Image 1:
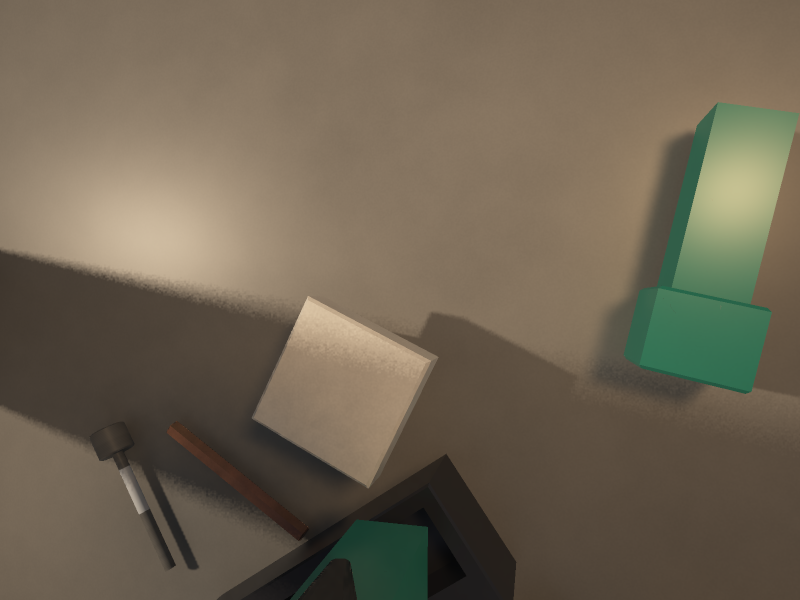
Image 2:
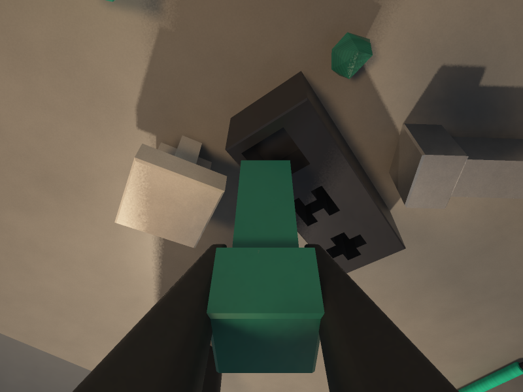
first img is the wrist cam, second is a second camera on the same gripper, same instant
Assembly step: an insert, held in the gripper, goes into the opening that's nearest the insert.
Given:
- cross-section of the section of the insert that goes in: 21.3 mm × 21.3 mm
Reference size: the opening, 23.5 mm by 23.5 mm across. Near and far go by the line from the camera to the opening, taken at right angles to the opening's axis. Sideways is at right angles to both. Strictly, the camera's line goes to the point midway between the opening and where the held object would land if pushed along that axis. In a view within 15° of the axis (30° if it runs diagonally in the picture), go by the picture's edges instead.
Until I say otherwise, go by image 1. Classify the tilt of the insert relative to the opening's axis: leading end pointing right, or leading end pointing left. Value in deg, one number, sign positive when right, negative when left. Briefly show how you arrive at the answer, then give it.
Leading end at (391, 560)
10 mm back along its center line: (381, 577)
If it were straight, that would be at (381, 577)
The difference has a component of 0.0 px left
At about 3.79 px/mm, that's 0.0 / 3.79 = 0.0 mm
Its back end leans asin(0.0 / 10) = 0° that way
=> 0
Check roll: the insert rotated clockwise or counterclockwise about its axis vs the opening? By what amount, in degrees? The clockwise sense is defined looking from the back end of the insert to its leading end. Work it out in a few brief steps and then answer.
Across its leading end, its midline runs from (356, 555) to (427, 564)
Matched to the opening, that would run from (362, 577) to (421, 542)
So it's rolled about 35° clockwise
=> clockwise, 35°
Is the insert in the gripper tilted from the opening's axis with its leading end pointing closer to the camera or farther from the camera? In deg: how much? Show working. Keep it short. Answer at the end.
Leading end at (391, 560)
10 mm back along its center line: (381, 577)
If it were straight, that would be at (381, 577)
The difference has a component of 0.0 px farther from the camera
At about 3.52 px/mm, that's 0.0 / 3.52 = 0.0 mm
Its back end leans asin(0.0 / 10) = 0° that way
=> 0°
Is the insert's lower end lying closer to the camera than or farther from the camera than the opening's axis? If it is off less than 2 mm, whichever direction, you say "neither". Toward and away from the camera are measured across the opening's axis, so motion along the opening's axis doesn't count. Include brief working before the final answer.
Image 1: leading end at (391, 560), opening at (413, 559)
Image 2: leading end at (265, 180), opening at (276, 158)
Let g be the gap along the axis, d the offset away from image 1's camera, and s the offset to the right in image 1
s ≈ -5.7 mm
In image 1 it looks 3.1 mm out along the axis: 0.46 g + 0.89 d + 0.03 s = 3.1
In image 2 it looks -5.2 mm across the axis (right is positive): 0.87 d + 0.49 s = -5.2
Solving: g = 12.5 mm, d = -2.8 mm
=> closer
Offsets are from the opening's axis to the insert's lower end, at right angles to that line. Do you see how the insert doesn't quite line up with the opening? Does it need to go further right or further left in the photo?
It needs to go further right.
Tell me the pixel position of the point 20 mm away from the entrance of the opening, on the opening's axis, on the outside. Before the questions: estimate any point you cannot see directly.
(397, 593)
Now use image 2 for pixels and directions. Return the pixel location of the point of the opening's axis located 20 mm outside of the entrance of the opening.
(277, 183)
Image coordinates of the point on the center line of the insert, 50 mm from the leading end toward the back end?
(265, 264)
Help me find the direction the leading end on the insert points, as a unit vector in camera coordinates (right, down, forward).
[0.00, -0.61, 0.79]
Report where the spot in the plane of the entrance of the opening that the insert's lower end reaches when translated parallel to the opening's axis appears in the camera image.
(265, 165)
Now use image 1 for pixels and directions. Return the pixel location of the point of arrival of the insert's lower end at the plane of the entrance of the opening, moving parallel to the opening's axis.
(401, 542)
